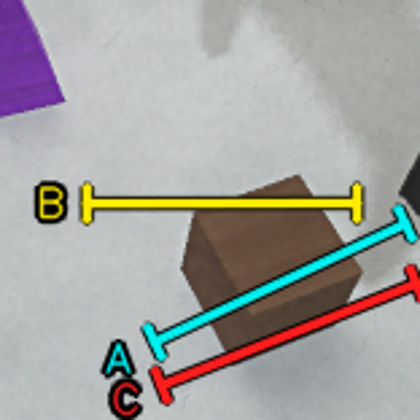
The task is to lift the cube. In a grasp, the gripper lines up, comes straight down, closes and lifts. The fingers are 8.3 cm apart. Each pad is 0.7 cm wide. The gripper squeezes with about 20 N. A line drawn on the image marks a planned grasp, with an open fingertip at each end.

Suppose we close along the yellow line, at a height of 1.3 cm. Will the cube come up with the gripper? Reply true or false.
false
